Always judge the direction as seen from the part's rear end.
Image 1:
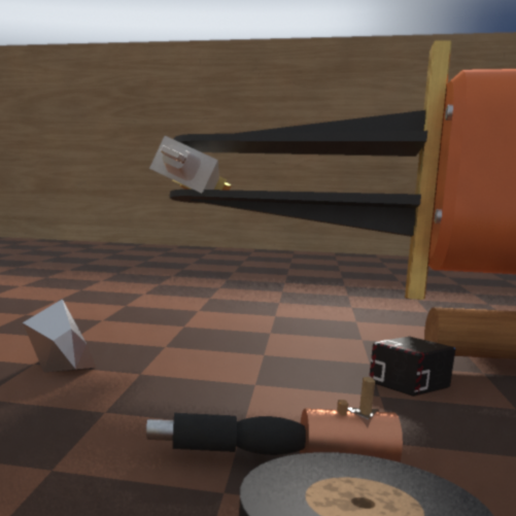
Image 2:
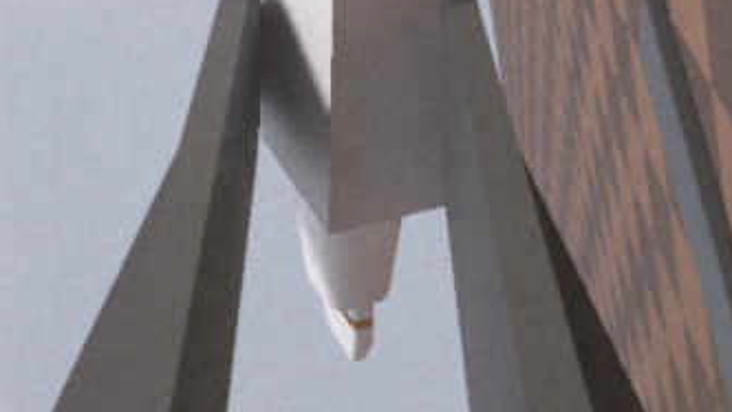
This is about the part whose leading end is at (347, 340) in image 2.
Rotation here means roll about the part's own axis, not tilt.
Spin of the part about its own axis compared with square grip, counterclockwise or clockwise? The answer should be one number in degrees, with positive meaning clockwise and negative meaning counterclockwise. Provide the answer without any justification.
-23
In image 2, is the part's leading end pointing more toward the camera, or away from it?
away
